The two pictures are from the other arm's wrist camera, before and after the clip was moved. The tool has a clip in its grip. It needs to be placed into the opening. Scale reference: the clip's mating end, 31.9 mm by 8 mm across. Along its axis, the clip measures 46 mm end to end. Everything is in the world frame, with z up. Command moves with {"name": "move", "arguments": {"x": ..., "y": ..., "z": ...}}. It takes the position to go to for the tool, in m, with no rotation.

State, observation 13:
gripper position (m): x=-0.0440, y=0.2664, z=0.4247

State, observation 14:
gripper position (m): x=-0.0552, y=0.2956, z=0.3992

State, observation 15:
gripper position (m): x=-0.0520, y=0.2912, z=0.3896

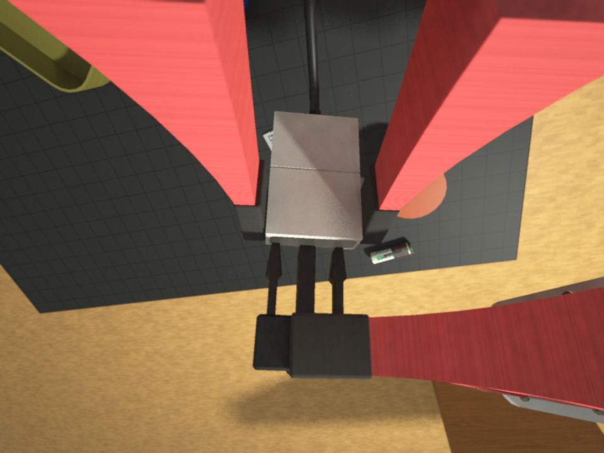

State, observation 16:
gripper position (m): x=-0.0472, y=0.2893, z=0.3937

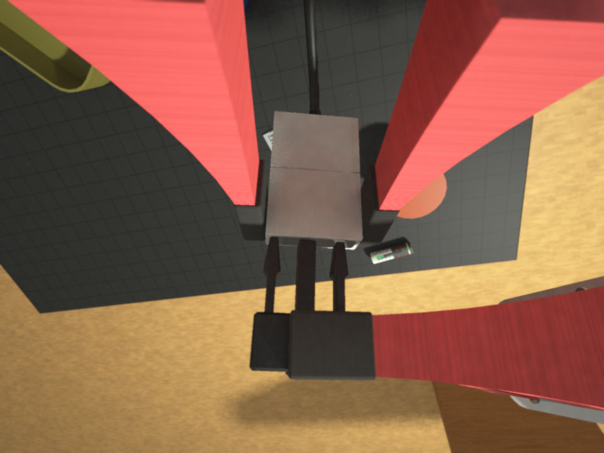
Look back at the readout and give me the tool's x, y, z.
x=-0.0472, y=0.2893, z=0.3937

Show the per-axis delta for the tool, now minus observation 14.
x=0.0080, y=-0.0063, z=-0.0055
